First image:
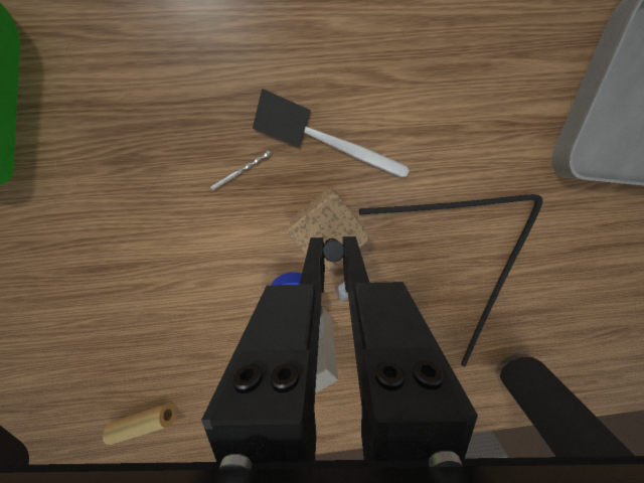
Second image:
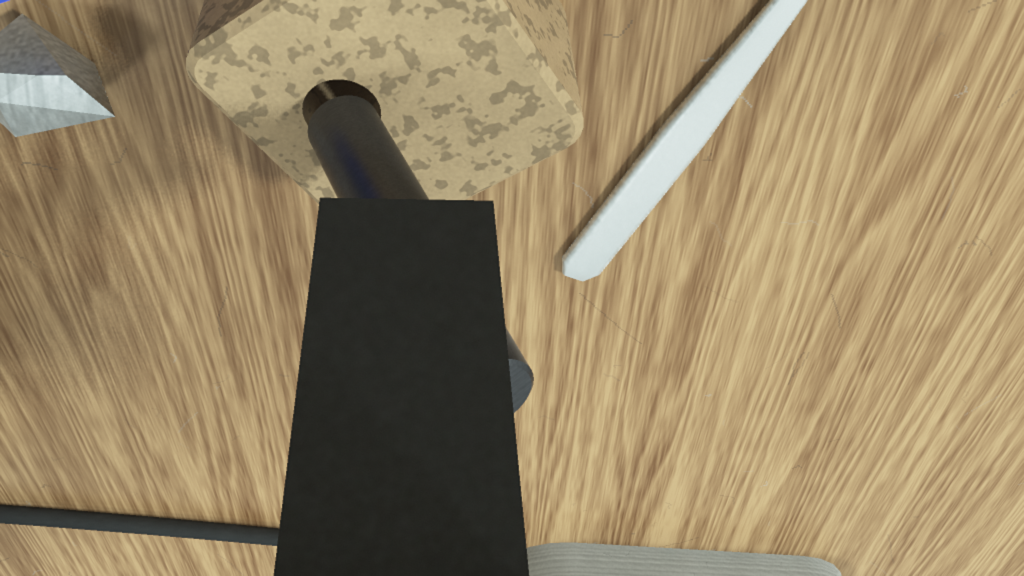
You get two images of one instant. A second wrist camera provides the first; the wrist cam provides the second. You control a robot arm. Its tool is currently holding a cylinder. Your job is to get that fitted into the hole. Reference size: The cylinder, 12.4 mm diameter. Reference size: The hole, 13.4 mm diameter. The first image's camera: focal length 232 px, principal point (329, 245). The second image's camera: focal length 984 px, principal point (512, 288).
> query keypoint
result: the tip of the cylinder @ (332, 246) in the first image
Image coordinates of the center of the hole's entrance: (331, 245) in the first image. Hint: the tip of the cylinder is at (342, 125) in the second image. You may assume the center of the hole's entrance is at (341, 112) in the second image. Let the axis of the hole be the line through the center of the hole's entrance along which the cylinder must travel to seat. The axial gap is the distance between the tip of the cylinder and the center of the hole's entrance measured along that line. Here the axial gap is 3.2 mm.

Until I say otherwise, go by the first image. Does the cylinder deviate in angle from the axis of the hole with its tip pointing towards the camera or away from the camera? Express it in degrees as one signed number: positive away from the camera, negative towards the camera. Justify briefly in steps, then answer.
If it were straight, the cylinder would be seen about 23° from end-on
It's seen about 2° from end-on
Its tail end leans 23 - 2 = 21° towards the camera, so its tip points away from the camera
Answer: 21

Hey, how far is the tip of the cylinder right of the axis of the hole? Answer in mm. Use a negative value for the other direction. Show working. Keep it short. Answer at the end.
Tip at (332, 246), hole at (331, 245)
Gap along the axis ≈ 3.2 mm
Pushed straight in, it lands at (332, 245)
Its miss has a component of 0.5 px right
Scale that way ≈ 1.18 px/mm
Offset = 0.5 / 1.18 = 0.4 mm
Answer: 0.4

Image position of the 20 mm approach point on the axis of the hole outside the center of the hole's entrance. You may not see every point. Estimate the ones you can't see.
(334, 255)

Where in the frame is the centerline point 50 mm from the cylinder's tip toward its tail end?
(333, 249)

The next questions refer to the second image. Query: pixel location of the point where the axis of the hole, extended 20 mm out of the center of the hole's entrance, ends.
(333, 188)

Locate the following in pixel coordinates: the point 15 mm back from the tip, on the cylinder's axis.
(369, 175)

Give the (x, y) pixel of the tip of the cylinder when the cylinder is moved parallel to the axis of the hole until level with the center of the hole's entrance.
(343, 114)

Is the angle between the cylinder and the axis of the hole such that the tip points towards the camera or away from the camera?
Away
